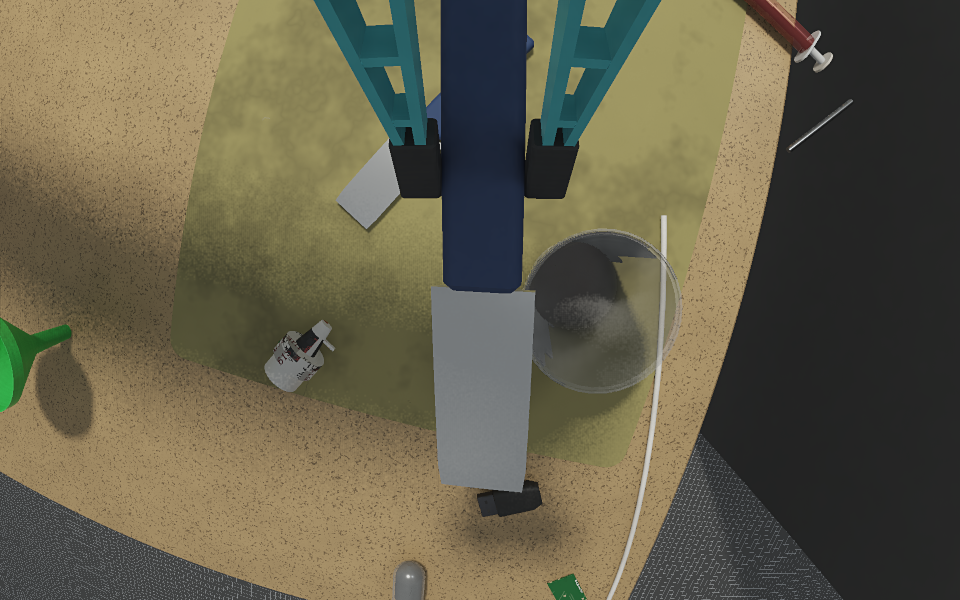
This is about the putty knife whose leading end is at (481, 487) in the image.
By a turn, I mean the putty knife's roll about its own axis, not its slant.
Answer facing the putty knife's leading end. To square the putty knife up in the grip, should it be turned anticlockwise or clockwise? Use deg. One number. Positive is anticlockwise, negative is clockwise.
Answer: -9.4

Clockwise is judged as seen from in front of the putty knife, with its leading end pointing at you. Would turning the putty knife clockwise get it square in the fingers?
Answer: yes
